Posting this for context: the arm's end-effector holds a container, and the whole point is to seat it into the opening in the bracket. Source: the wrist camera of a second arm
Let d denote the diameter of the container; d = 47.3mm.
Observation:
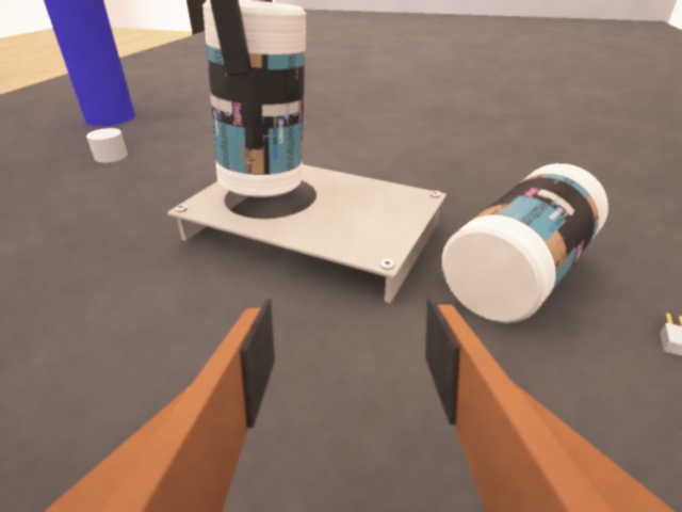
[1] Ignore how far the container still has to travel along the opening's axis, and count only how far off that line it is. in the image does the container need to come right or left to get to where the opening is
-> right
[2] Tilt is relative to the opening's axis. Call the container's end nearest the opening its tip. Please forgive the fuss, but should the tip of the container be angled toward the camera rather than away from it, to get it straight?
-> No
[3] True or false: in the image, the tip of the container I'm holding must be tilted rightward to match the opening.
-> True
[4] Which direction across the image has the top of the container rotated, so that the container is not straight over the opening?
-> Right
